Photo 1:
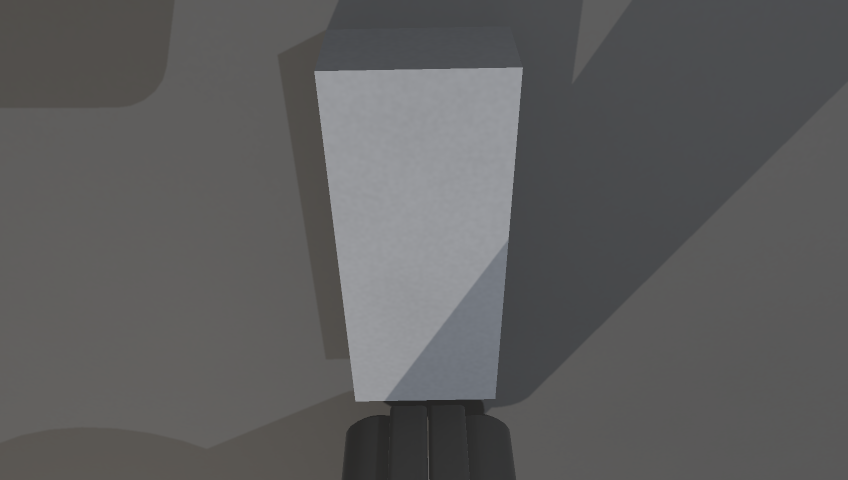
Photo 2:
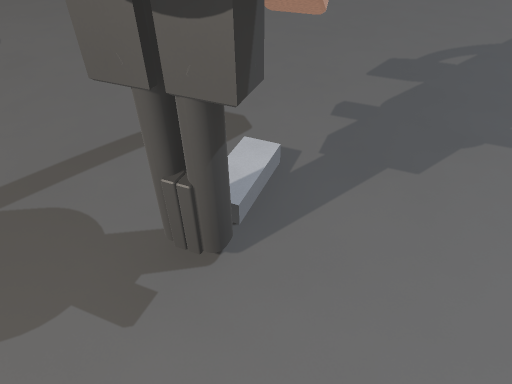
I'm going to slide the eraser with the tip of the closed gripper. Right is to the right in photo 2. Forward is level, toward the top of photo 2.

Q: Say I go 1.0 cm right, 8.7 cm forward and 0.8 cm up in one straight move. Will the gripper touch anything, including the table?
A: Yes.
